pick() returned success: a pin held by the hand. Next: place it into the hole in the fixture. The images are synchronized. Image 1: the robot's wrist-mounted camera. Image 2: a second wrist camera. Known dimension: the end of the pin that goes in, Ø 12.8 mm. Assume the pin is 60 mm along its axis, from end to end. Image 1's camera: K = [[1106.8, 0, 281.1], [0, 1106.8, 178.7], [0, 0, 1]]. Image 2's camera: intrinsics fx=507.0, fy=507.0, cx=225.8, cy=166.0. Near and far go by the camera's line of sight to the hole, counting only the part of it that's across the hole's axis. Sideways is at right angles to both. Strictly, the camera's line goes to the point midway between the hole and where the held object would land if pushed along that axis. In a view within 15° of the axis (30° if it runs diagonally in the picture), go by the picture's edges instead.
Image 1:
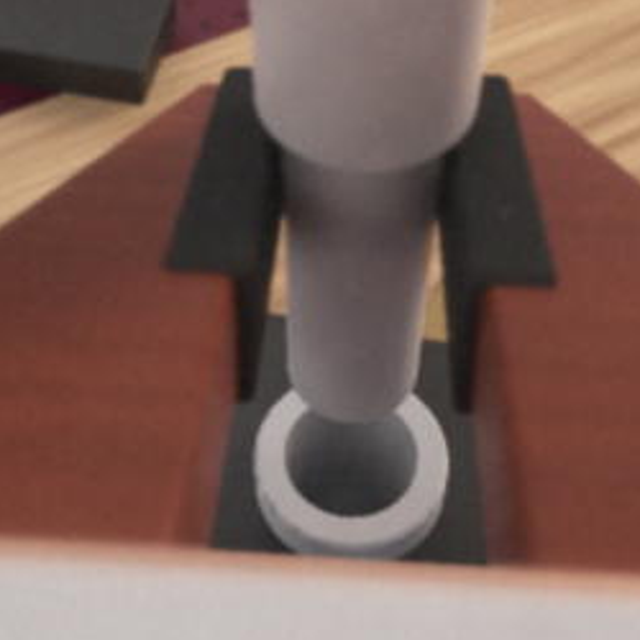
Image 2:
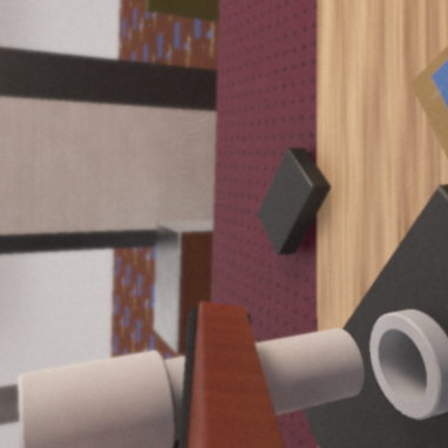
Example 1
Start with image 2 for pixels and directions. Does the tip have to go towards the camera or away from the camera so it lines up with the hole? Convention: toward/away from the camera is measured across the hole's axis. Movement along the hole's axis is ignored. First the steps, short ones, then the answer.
Image 2: tip at (343, 361), hole at (401, 364)
Image 1: tip at (352, 365), hole at (350, 454)
Let g be the gap along the axis, d the offset away from image 2's camera, and s the offset downward in image 2
s ≈ -2.9 mm
In image 2 it looks 10.4 mm out along the axis: 0.79 g + 0.61 d + 0.01 s = 10.4
In image 1 it looks -0.2 mm across the axis (right is positive): -0.87 d - 0.5 s = -0.2
Solving: g = 11.7 mm, d = 1.9 mm
So: Towards
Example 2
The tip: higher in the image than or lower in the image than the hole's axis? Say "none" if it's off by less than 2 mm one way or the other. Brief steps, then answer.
Tip at (343, 361), hole at (401, 364)
Gap along the axis ≈ 11.7 mm
Pushed straight in, it lands at (390, 351)
Its miss has a component of 15.7 px up in the image
Scale that way ≈ 5.32 px/mm
Offset = 15.7 / 5.32 = 3.0 mm
So: Higher
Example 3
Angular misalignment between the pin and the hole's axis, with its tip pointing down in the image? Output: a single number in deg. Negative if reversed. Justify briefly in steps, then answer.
Tip at (343, 361)
50 mm back along its center line: (87, 416)
If it were straight, that would be at (87, 417)
The difference has a component of 1.2 px up in the image
At about 6.74 px/mm, that's 1.2 / 6.74 = 0.2 mm
Its back end leans asin(0.2 / 50) = 0° that way
So: 0
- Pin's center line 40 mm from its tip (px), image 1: (366, 68)
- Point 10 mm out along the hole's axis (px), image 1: (352, 405)
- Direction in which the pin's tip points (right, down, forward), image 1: [0.02, 0.67, 0.74]
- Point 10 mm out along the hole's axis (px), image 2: (360, 374)
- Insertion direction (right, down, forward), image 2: [0.92, -0.04, 0.38]
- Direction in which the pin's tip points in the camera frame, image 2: [0.92, -0.03, 0.38]
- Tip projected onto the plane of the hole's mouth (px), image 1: (350, 424)
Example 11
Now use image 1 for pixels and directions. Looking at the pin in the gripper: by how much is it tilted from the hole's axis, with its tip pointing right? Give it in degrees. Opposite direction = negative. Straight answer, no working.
0
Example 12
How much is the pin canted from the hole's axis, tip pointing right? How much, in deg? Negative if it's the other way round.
0
